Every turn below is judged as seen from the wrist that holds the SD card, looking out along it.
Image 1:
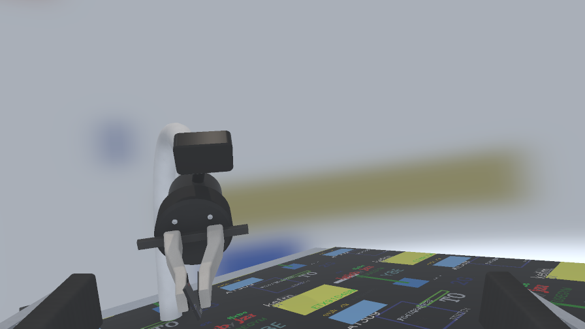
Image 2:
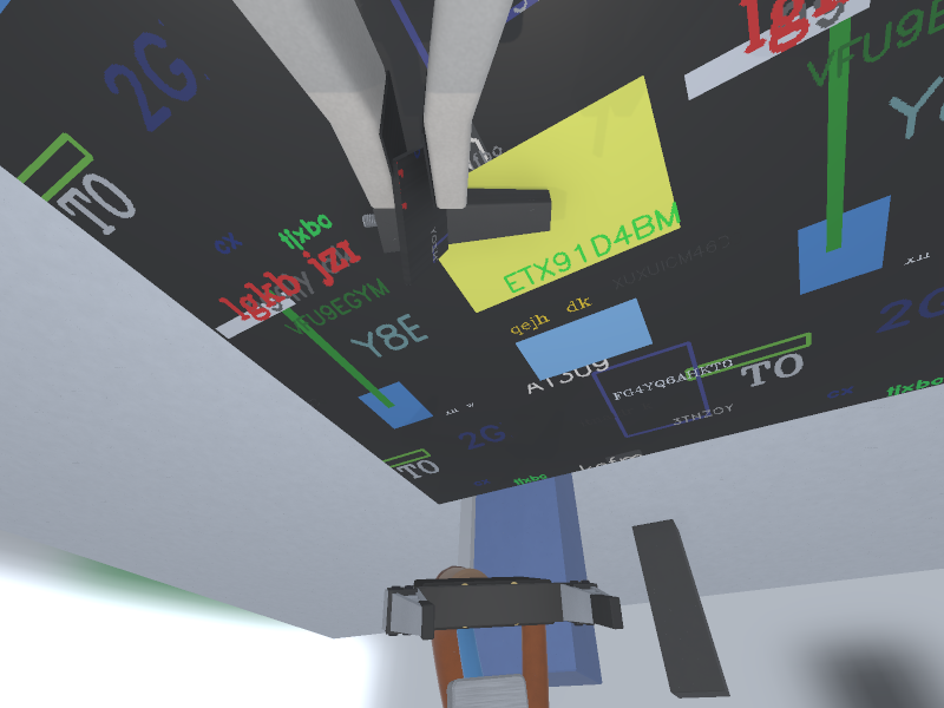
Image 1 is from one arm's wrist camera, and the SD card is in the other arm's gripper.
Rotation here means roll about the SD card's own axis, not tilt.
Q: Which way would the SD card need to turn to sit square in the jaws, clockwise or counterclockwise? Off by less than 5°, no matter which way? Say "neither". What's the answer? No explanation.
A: Counterclockwise
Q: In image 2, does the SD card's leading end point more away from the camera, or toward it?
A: Away
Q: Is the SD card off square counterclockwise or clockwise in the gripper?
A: Clockwise
